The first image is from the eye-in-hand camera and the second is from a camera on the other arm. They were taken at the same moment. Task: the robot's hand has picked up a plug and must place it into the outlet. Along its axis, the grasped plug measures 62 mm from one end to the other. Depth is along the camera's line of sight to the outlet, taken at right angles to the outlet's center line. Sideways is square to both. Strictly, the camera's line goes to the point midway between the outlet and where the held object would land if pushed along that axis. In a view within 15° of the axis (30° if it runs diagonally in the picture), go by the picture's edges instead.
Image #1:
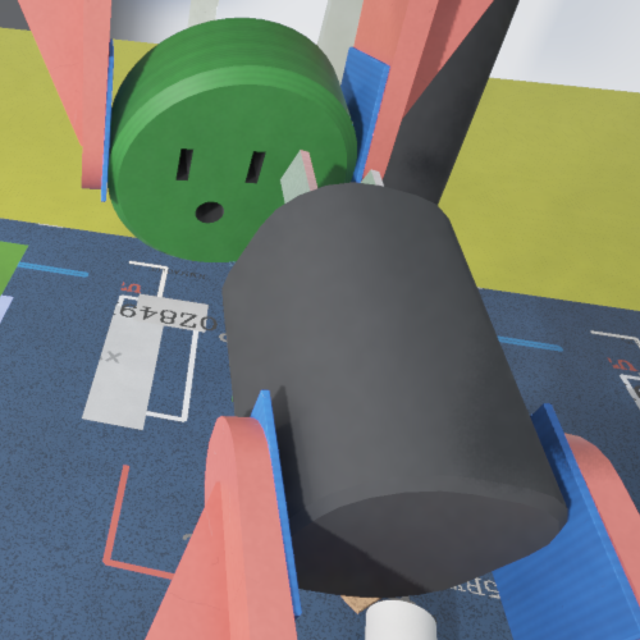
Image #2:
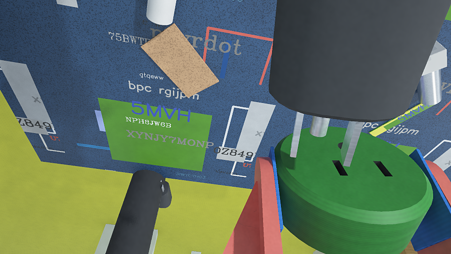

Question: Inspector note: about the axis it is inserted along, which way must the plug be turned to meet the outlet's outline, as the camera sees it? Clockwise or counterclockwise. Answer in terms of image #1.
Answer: counterclockwise
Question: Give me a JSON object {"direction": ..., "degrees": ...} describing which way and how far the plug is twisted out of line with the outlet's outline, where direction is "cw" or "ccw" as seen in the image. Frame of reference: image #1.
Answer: {"direction": "cw", "degrees": 15}
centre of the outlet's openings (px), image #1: (214, 188)
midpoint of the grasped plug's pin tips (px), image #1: (312, 197)
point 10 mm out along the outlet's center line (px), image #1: (219, 225)
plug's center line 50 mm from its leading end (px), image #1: (374, 458)
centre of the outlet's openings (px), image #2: (353, 157)
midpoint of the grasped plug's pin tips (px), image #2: (317, 144)
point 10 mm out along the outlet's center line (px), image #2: (362, 130)
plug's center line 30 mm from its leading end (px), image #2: (344, 30)
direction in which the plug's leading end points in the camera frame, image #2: [-0.01, 0.86, 0.50]
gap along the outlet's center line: 0.9 cm
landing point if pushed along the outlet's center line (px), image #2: (312, 169)
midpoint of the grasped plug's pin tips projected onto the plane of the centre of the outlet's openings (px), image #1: (304, 164)
